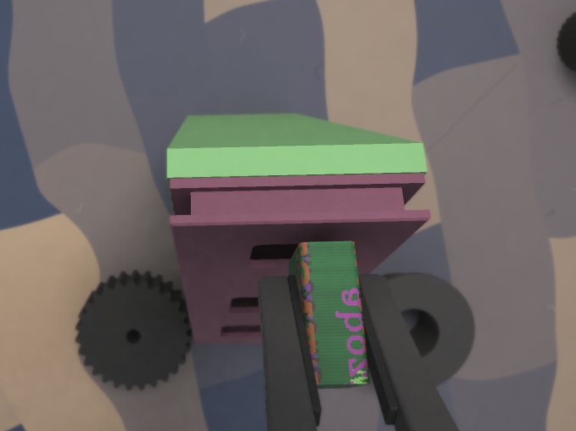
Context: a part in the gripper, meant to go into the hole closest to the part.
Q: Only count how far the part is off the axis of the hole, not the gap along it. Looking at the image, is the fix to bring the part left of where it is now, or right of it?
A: The fix is to bring it left.
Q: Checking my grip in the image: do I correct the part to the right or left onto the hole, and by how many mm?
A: Left, 8 mm
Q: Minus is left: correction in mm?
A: -8 mm
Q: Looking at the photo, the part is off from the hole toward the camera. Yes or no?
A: Yes
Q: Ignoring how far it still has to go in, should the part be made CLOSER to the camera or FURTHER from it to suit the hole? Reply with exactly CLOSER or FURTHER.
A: FURTHER
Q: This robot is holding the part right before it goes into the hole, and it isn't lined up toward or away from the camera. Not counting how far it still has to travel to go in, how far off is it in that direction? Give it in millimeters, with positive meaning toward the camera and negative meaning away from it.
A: +12 mm
